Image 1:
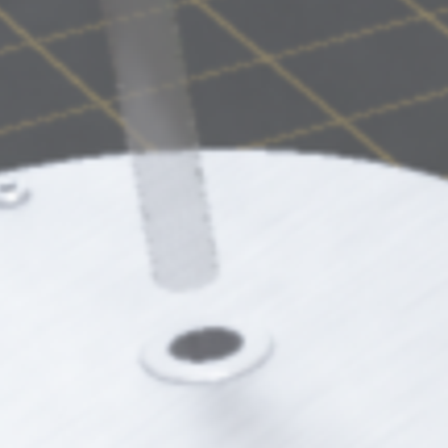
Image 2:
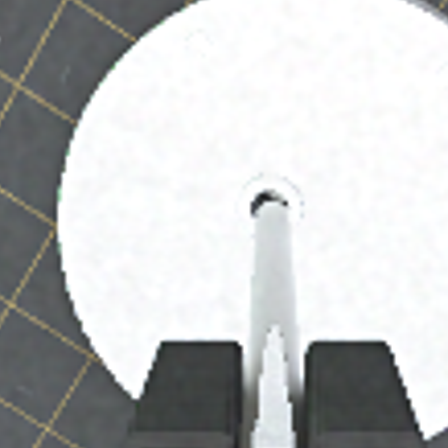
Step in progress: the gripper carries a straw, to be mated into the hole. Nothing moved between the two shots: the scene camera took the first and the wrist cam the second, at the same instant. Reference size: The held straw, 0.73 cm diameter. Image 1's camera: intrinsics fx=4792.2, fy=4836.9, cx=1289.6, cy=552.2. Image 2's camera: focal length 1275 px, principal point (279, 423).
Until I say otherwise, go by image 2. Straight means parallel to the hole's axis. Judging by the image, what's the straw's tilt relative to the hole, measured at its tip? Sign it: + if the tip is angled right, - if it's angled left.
-6°
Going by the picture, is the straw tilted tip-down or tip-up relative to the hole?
tip-down
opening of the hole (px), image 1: (206, 345)
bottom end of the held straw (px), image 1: (186, 273)
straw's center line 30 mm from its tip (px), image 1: (142, 33)
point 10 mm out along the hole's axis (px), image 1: (194, 263)
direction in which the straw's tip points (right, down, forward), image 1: [0.01, 0.80, 0.60]
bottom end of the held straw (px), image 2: (273, 218)
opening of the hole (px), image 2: (269, 208)
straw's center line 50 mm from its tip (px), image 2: (273, 267)
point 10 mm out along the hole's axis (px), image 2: (264, 218)
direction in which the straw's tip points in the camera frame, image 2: [-0.01, -0.32, 0.95]
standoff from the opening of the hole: 9.6 mm
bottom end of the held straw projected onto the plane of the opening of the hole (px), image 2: (277, 208)
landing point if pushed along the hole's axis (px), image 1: (197, 352)
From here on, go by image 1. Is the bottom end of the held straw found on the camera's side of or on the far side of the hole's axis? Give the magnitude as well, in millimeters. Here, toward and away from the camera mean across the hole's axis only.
camera's side, 1.4 mm
